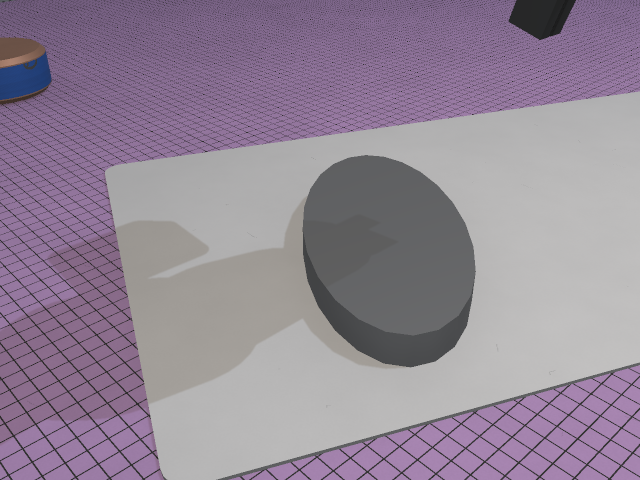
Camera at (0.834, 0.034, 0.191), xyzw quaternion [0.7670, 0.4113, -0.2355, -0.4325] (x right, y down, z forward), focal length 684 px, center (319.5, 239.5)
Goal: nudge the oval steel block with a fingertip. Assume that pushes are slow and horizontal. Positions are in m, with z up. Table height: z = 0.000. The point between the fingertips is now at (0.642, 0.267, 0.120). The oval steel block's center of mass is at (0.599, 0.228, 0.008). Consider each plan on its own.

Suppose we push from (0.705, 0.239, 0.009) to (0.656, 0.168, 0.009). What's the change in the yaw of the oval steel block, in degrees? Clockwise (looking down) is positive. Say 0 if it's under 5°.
23

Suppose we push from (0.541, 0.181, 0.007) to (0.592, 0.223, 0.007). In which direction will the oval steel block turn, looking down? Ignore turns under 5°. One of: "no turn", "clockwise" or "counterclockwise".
no turn

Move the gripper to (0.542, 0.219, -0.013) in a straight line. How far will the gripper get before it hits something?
About 0.132 m
